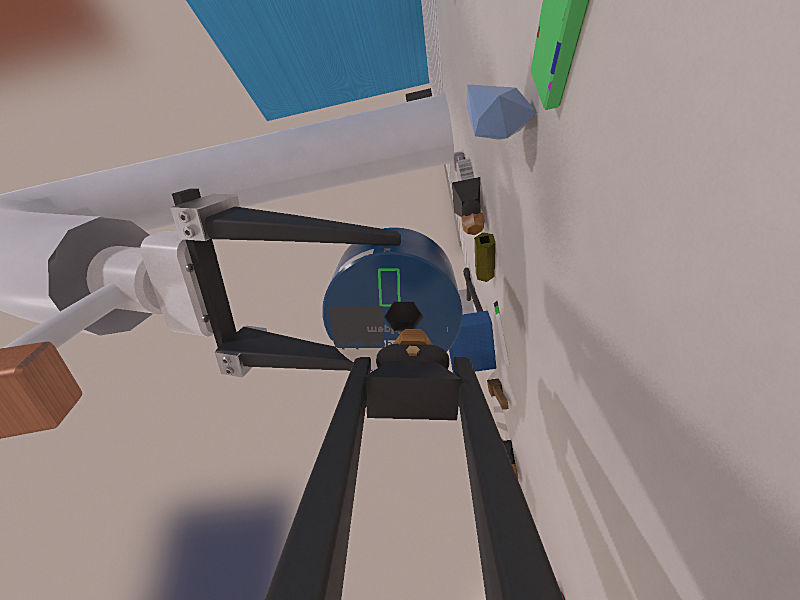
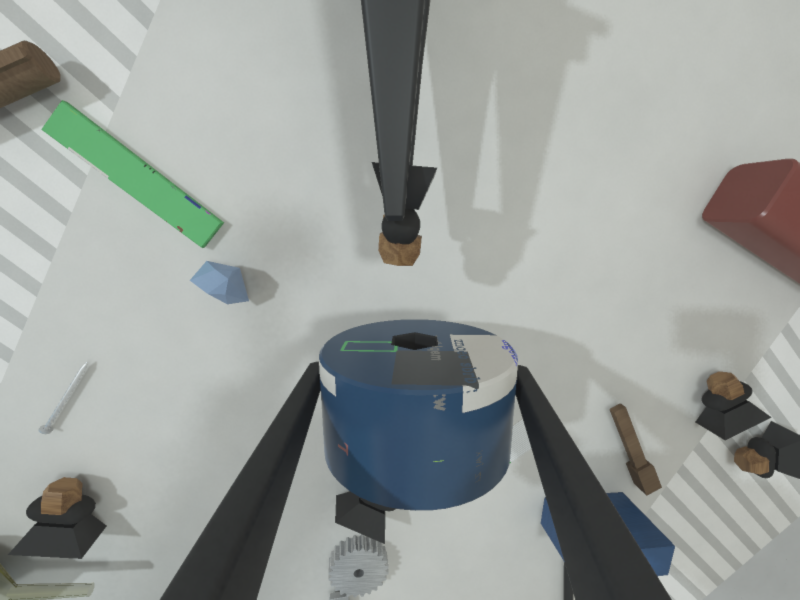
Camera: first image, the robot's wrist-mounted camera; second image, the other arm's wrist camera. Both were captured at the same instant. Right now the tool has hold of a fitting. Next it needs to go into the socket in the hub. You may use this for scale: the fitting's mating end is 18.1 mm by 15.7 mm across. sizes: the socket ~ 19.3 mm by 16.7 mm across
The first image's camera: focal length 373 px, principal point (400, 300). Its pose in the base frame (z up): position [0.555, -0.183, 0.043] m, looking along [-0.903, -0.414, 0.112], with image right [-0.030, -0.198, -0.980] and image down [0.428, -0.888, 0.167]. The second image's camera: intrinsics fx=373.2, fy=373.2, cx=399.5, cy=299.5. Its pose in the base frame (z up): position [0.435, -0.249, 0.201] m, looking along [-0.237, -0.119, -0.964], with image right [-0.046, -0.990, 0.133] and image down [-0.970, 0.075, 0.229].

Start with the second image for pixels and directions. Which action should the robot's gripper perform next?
Swing the fitting's tail end 5 degrees to the left, pivoting on its leading end. Move the fitting 6.2 mm to the right and 4.7 mm toward the viewer. Then push it straight in.
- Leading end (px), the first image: (412, 338)
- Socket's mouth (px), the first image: (403, 317)
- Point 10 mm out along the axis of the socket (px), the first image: (403, 327)
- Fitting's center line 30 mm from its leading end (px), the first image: (412, 390)
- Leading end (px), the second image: (398, 263)
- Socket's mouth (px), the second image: (414, 340)
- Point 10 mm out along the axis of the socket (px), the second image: (414, 316)
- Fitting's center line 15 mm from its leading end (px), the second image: (402, 224)
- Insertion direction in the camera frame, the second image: [0.00, 0.97, 0.24]
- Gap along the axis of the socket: 29.8 mm
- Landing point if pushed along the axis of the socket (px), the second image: (399, 336)
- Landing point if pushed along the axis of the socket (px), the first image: (412, 306)
